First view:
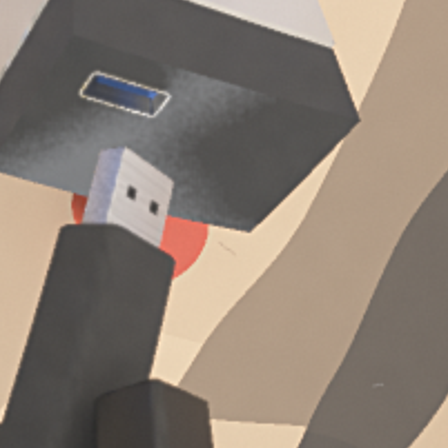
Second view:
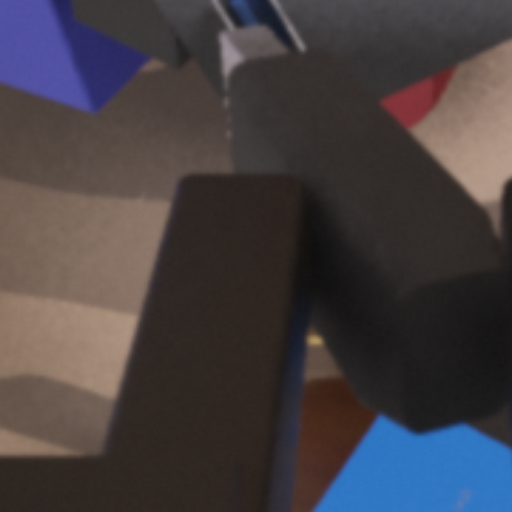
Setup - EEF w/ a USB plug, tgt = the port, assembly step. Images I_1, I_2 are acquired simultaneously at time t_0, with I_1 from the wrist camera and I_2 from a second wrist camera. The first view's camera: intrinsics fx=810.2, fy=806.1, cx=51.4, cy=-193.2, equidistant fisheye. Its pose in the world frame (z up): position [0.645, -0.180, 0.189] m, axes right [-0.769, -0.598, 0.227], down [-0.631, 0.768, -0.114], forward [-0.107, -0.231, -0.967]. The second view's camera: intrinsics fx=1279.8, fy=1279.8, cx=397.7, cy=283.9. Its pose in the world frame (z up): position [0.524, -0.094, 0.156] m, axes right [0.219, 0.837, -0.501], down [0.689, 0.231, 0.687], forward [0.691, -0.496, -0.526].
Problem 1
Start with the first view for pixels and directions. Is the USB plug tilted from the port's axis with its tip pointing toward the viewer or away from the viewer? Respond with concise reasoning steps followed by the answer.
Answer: If it were straight, the USB plug would be seen about 51° from end-on
It's seen about 67° from end-on
Its tail end leans 67 - 51 = 16° away from the viewer, so its tip points toward the viewer
So: toward

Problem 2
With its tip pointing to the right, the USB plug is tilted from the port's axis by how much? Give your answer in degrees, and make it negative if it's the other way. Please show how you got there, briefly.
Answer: Tip at (138, 165)
30 mm back along its center line: (87, 367)
If it were straight, that would be at (154, 353)
The difference has a component of 70.2 px to the left
At about 8.39 px/mm, that's 70.2 / 8.39 = 8.4 mm
Its tail end leans asin(8.4 / 30) = 16° that way, so its tip points to the right
So: 16

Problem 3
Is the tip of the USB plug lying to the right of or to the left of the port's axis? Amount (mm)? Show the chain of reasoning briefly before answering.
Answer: Tip at (138, 165), port at (125, 95)
Gap along the axis ≈ 13.9 mm
Pushed straight in, it lands at (131, 96)
Its miss has a component of 6.6 px to the right
Scale that way ≈ 6.58 px/mm
Offset = 6.6 / 6.58 = 1.0 mm
So: right, 1.0 mm

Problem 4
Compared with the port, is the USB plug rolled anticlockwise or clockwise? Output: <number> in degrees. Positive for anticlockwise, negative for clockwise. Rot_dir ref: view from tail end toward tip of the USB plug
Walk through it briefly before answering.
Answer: Across its tip, its midline runs from (125, 166) to (151, 163)
Matched to the port, that would run from (131, 169) to (145, 160)
So it's rolled about 27° clockwise
So: -27
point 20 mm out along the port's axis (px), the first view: (133, 198)
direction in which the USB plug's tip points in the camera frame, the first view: [0.25, -0.65, 0.72]
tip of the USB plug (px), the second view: (247, 86)
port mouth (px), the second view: (265, 35)
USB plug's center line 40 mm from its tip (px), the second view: (402, 282)
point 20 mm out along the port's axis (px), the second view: (248, 123)
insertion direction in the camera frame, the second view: [-0.01, -0.57, 0.82]
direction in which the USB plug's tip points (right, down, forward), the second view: [-0.37, -0.48, 0.80]
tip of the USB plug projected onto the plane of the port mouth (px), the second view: (259, 27)
